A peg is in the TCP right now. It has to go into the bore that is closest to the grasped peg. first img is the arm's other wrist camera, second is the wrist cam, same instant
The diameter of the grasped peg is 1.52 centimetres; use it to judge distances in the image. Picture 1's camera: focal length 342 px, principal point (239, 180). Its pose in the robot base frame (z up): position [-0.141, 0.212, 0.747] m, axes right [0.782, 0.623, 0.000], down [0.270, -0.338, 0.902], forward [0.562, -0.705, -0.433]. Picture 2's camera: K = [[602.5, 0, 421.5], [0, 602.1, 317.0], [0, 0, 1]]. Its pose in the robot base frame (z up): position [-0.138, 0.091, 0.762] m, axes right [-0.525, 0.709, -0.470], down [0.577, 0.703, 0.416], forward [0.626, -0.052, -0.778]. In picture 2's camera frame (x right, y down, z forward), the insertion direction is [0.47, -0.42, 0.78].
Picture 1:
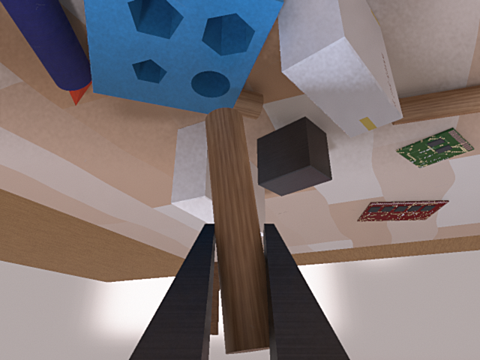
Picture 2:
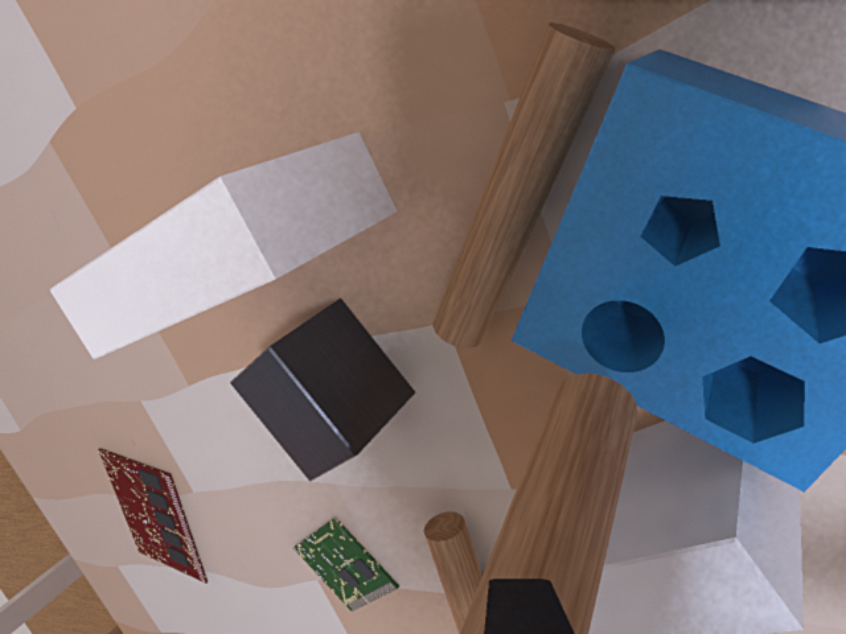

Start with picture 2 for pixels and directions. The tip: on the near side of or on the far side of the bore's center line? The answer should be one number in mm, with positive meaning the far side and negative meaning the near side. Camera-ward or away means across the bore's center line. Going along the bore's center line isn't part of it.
5.9
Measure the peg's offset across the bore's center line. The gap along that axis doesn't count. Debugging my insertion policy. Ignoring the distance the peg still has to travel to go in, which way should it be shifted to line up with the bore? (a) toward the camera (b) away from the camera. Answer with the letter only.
a
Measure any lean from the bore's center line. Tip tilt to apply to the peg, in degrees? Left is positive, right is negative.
-5°
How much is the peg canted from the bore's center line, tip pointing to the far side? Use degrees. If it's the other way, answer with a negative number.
-6
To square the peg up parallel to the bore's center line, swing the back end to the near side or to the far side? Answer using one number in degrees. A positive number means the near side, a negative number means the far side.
6
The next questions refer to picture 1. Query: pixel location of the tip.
(223, 120)
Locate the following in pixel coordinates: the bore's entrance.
(210, 85)
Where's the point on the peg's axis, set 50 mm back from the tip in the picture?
(238, 238)
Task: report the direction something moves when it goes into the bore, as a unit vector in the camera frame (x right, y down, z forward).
[0.00, -0.90, 0.43]
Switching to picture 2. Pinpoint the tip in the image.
(594, 406)
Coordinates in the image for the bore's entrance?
(621, 337)
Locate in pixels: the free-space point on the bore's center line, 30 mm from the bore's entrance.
(583, 417)
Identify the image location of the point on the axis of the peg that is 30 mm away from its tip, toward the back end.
(555, 534)
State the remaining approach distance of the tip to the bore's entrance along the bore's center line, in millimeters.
17.7 mm
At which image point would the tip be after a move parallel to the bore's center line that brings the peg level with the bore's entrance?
(615, 361)
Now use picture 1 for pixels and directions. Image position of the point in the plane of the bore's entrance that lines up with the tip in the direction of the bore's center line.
(224, 85)
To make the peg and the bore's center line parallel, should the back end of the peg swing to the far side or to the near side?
far side
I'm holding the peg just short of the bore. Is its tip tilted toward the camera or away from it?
Away from the camera.
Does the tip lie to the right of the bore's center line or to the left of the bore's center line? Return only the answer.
right
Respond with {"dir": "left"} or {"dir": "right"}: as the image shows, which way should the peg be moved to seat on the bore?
{"dir": "left"}
